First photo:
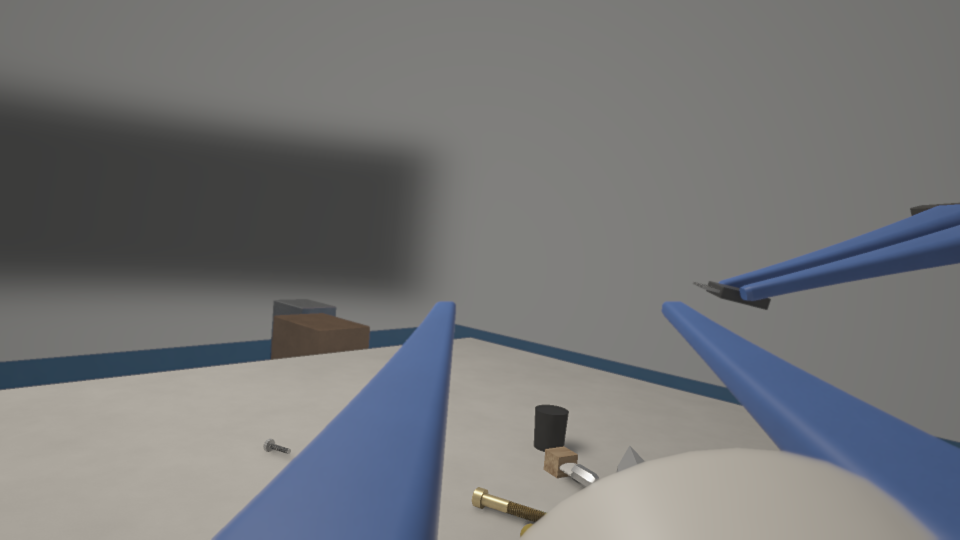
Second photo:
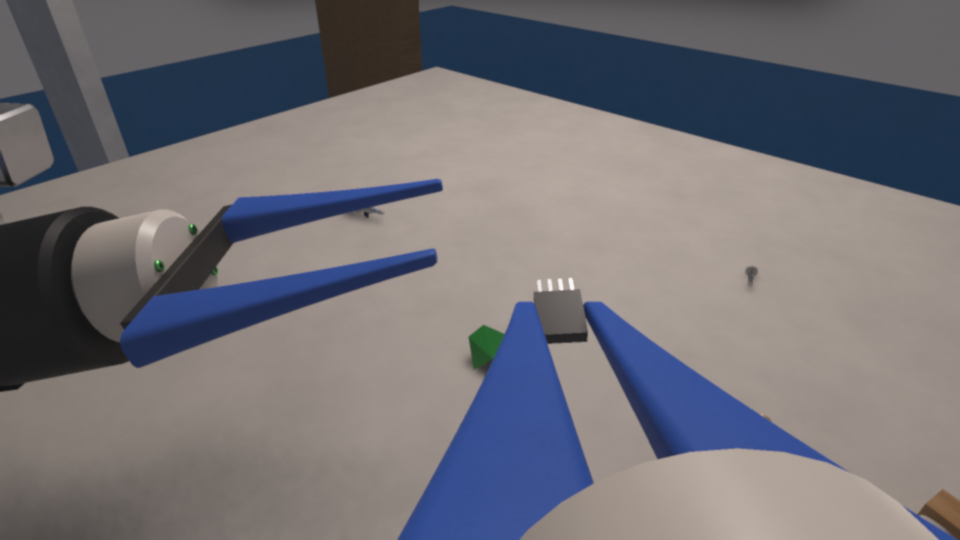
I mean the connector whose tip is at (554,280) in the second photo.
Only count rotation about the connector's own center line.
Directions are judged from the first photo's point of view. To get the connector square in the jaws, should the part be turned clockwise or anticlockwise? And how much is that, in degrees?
5 deg anticlockwise
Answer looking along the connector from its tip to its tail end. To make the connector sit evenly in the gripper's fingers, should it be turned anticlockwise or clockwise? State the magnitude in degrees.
5 deg anticlockwise
